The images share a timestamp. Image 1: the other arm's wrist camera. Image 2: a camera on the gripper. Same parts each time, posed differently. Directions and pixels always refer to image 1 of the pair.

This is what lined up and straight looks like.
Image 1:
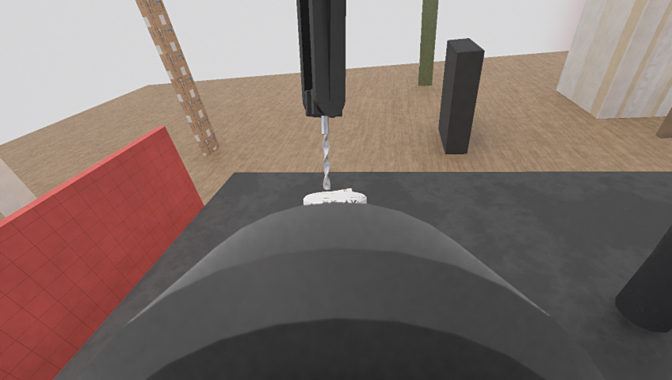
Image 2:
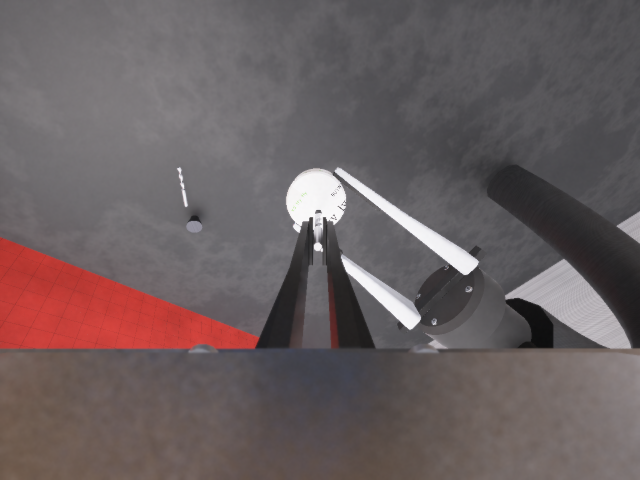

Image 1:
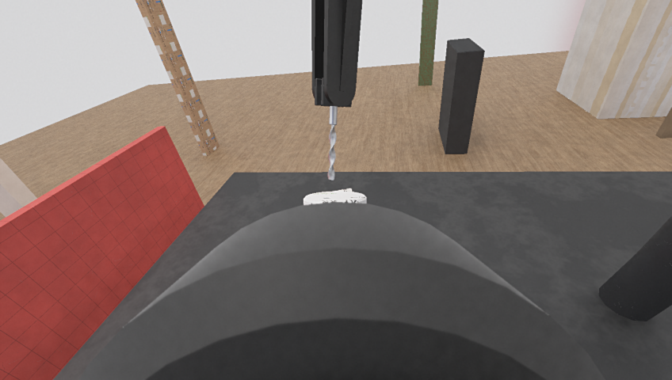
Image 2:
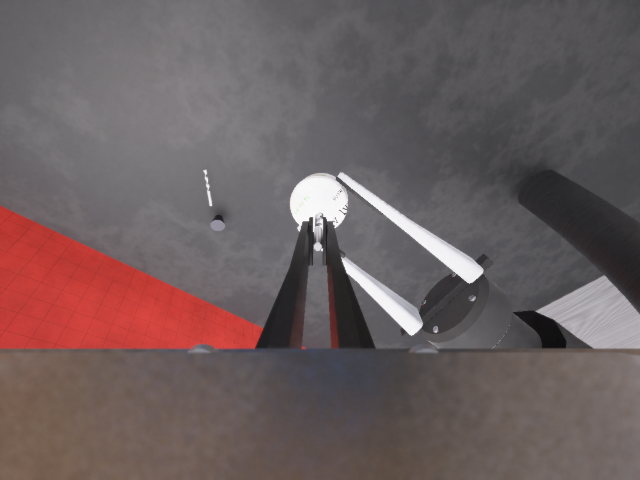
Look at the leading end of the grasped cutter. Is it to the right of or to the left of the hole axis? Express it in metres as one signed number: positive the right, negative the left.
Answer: 0.0028
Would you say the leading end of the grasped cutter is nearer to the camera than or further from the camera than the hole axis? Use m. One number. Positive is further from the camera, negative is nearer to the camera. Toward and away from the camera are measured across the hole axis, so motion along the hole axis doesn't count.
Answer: 0.0021
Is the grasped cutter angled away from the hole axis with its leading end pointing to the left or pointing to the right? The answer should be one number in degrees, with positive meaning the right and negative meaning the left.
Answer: -3.3
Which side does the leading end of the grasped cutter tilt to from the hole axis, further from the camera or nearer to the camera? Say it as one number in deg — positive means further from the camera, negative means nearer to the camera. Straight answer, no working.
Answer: 5.3
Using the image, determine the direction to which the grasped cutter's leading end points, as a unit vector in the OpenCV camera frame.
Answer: [-0.04, 0.97, 0.24]

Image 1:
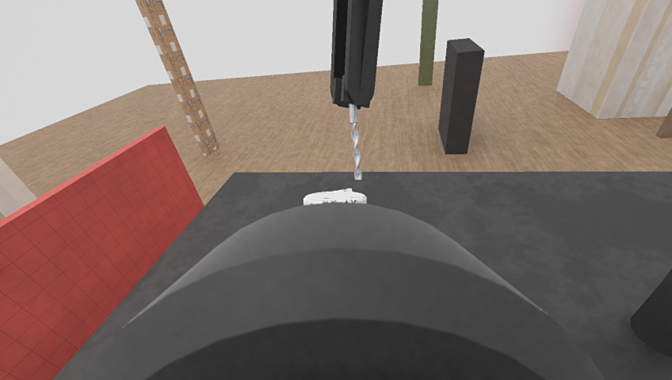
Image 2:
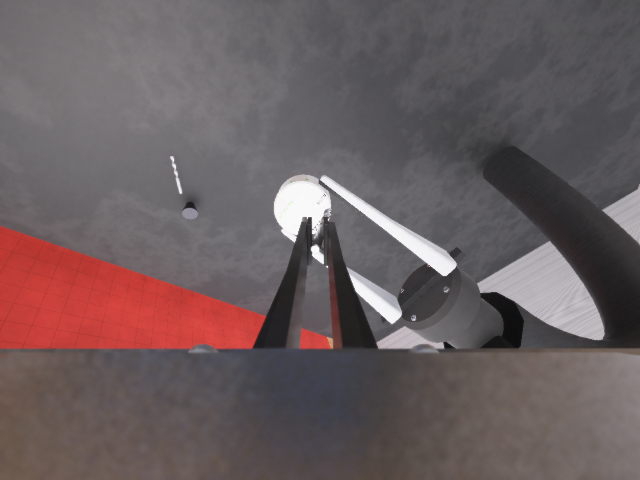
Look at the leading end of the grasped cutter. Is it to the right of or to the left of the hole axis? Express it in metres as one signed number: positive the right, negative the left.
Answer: 0.0190
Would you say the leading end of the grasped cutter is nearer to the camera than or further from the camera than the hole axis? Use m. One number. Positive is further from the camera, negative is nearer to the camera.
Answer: -0.0051
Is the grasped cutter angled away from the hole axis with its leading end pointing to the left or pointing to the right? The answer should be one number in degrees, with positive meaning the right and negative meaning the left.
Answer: 3.5
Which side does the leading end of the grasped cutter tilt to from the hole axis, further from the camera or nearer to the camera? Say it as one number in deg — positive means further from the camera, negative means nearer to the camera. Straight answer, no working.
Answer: -6.4
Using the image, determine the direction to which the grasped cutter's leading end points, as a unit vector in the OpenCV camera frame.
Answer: [0.08, 1.00, 0.04]
